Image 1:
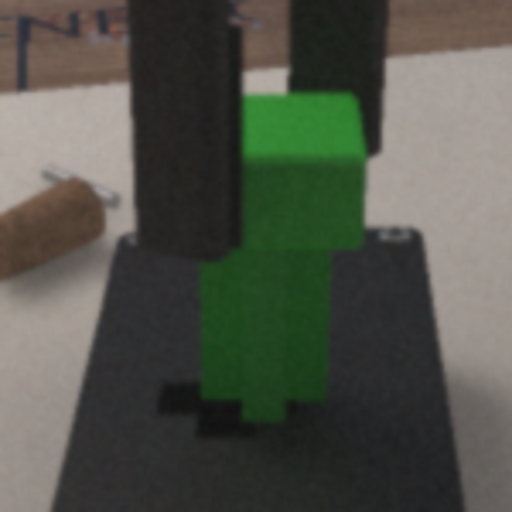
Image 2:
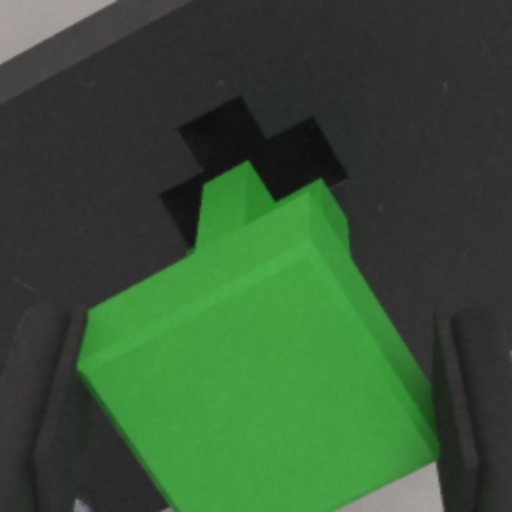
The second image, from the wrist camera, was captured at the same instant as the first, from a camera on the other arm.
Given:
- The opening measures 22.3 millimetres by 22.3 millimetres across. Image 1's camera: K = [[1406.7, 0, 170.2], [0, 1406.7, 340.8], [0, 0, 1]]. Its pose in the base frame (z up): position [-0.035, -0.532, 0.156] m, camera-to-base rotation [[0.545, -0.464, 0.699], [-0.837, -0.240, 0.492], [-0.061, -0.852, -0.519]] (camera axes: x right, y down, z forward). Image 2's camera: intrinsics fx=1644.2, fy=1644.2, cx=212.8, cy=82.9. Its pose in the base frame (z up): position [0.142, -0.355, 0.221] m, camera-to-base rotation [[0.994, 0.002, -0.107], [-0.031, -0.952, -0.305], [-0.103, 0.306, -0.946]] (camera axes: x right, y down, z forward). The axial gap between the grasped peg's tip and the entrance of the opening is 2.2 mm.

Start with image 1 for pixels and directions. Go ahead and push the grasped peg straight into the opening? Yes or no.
No. Swing the grasped peg's rear end 2 deg left and 3 deg closer to the camera, pivoting on its tip. Shift the grasped peg 5.6 mm left and 1.4 mm farther from the camera. Then push it straight in.
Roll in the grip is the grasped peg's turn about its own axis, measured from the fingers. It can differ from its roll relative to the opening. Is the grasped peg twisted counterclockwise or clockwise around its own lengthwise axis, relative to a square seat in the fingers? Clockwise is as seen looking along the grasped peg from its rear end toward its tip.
counterclockwise
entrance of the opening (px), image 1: (229, 397)
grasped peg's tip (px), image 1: (263, 389)
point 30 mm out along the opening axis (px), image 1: (221, 231)
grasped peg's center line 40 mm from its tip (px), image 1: (266, 153)
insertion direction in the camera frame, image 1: [0.06, 0.85, 0.52]
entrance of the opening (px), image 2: (252, 188)
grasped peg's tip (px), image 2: (266, 235)
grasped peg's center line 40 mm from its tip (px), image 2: (261, 392)
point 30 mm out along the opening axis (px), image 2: (230, 289)
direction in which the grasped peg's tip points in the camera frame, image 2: [0.04, -0.31, 0.95]
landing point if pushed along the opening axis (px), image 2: (267, 228)
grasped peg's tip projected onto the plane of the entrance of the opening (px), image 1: (264, 400)
